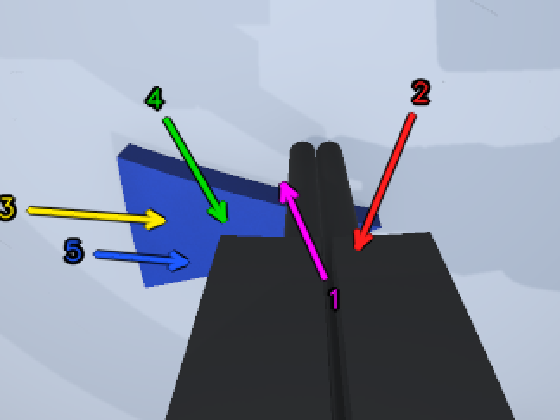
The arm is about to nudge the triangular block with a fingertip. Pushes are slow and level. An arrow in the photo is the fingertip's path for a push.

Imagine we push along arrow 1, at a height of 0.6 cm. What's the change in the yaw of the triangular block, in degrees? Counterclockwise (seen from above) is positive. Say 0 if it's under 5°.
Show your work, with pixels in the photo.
The push goes from (324, 277) to (283, 185).
In the photo, it goes mostly up.
The center of mass is at (212, 223).
The push's line passes right of the center of mass.
Pushing up, right of the center of mass, turns it counterclockwise.
Answer: 37
